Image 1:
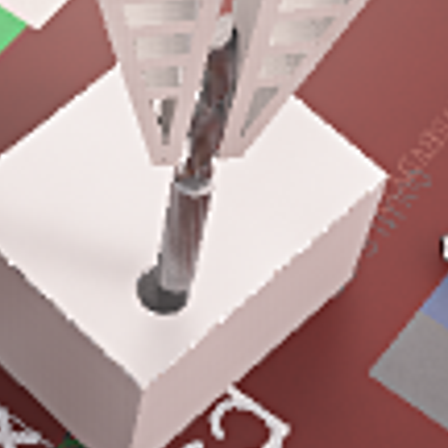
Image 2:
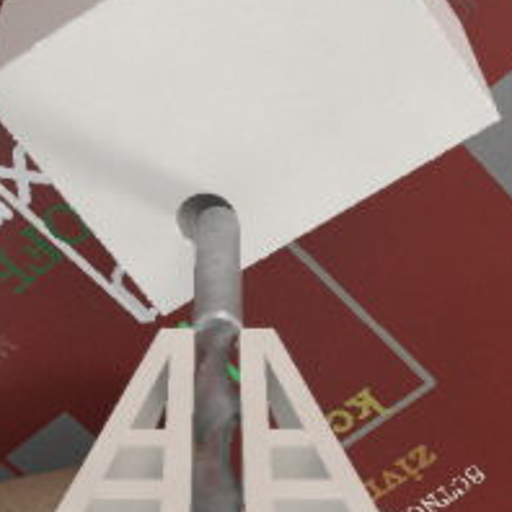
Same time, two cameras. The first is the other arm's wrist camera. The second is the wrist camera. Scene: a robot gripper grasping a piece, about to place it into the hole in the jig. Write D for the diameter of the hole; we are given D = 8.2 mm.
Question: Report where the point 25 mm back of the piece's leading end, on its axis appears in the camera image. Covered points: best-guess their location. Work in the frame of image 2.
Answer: x=217, y=322
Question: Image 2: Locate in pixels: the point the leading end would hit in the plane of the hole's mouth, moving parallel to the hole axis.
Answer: x=217, y=215
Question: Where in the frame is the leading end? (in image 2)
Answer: x=217, y=224
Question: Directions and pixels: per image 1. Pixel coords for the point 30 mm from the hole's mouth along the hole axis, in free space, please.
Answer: x=184, y=189
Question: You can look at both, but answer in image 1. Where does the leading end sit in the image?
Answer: x=174, y=276
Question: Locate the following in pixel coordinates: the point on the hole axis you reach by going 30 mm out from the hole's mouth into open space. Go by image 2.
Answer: x=203, y=347
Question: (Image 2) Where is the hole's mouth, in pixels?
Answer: x=205, y=219
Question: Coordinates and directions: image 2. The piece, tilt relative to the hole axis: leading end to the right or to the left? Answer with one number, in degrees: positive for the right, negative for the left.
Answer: 0
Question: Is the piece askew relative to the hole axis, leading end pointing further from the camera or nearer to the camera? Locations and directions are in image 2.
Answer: further
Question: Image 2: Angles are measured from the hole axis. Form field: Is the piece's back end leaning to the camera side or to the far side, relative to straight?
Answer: The back end leans 2° to the camera side.
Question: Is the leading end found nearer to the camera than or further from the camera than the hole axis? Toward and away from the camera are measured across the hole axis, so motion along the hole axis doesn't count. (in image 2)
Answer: nearer
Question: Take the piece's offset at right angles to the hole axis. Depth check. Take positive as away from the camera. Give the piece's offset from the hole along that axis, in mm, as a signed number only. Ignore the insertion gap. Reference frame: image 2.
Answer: -1
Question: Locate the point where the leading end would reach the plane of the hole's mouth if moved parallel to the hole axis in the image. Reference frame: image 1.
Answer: x=172, y=284
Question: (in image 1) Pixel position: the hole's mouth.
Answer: x=163, y=289
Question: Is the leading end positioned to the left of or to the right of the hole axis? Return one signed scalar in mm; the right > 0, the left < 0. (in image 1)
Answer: 1
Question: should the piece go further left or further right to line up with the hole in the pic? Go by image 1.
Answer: further left
